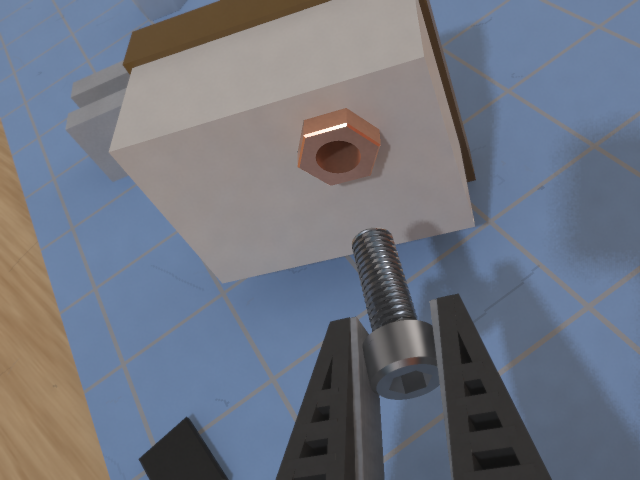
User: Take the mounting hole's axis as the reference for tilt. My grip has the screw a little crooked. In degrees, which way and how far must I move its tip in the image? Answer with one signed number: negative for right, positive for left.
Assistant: -9°
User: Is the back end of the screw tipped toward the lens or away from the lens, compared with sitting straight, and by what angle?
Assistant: Toward the lens, 2°
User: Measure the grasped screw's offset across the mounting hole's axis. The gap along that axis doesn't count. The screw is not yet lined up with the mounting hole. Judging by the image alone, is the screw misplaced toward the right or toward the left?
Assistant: Toward the right
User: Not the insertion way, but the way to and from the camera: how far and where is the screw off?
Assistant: 5.0 mm too far from the camera
